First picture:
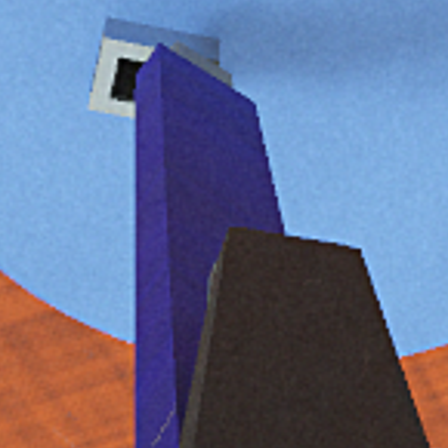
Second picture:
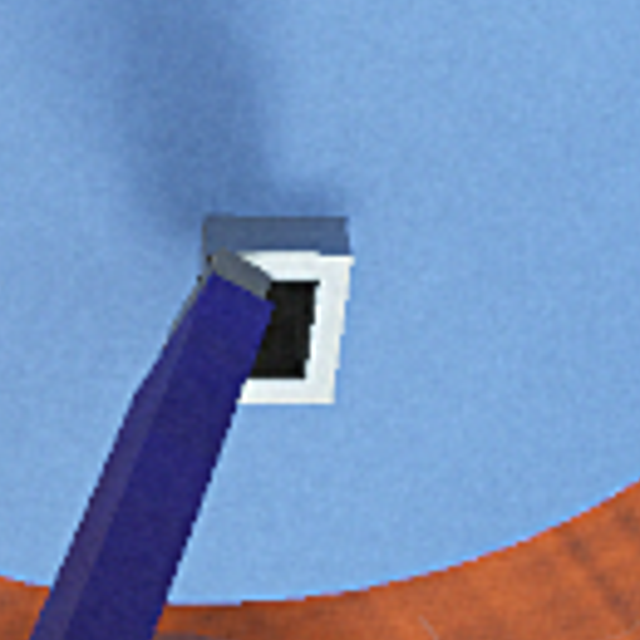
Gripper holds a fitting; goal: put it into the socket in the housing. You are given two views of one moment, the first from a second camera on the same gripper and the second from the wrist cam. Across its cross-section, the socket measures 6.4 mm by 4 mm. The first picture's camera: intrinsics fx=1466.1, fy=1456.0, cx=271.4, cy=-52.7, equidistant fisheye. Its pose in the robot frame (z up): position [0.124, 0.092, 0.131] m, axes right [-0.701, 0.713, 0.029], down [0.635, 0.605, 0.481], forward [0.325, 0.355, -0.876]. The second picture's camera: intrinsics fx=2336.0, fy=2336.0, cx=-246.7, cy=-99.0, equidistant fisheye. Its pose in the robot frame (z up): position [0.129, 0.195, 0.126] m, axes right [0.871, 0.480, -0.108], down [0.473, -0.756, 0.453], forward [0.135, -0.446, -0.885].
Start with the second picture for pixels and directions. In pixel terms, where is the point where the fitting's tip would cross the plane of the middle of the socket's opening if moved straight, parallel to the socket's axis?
(223, 284)
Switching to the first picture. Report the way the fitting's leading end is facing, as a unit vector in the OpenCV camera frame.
[-0.09, -0.22, 0.97]
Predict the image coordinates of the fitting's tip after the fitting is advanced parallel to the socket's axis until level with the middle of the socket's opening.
(193, 65)
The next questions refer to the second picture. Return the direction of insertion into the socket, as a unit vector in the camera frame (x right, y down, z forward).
[0.11, -0.45, 0.88]
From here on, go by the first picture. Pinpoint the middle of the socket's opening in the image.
(153, 85)
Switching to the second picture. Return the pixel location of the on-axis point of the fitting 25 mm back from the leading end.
(98, 612)
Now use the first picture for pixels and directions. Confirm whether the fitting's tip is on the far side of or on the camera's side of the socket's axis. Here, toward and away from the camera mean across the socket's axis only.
camera's side
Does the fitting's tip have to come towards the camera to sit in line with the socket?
no
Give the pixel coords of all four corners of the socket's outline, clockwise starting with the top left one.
(121, 59), (194, 74), (184, 110), (112, 96)
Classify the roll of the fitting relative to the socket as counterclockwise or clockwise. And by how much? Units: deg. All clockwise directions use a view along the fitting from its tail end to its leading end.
clockwise, 21°
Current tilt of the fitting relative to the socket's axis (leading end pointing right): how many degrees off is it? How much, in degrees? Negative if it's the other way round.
-2
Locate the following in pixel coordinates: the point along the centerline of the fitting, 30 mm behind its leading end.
(209, 206)
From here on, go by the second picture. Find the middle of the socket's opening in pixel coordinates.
(271, 330)
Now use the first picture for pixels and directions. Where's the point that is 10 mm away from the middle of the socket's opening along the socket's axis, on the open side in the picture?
(148, 153)
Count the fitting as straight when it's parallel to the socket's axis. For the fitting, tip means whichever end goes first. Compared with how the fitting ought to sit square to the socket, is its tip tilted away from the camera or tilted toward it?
Away from the camera
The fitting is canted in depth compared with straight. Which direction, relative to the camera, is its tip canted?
Away from the camera
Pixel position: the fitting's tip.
(193, 70)
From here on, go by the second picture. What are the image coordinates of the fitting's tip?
(223, 294)
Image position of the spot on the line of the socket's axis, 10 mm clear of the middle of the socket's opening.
(285, 449)
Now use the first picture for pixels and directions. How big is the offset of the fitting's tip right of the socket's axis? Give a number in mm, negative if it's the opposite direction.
3
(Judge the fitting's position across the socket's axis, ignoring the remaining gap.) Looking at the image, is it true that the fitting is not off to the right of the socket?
No
